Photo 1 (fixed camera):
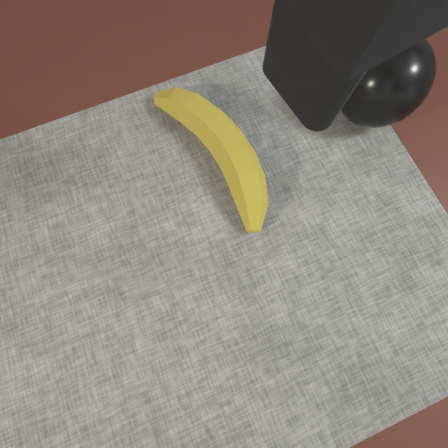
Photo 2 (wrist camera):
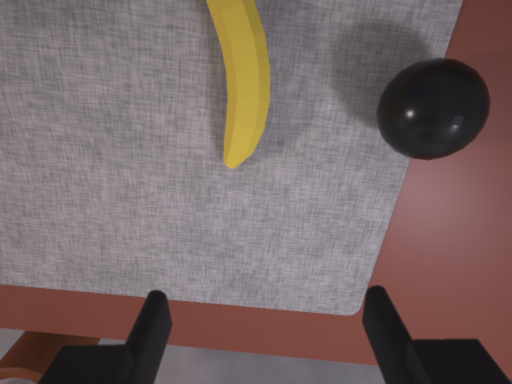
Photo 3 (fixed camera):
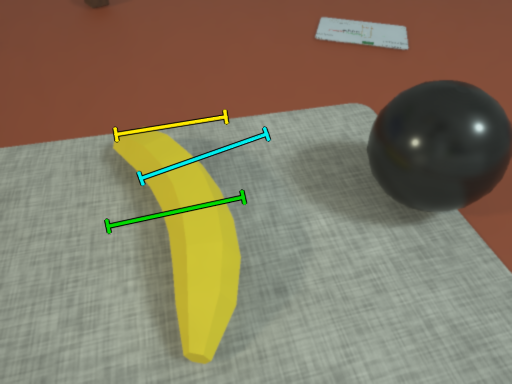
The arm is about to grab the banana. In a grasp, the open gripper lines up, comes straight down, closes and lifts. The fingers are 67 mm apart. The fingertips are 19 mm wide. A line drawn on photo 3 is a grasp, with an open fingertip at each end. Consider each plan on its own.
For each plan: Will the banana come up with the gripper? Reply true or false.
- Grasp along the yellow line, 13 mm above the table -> false
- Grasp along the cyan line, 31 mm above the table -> false
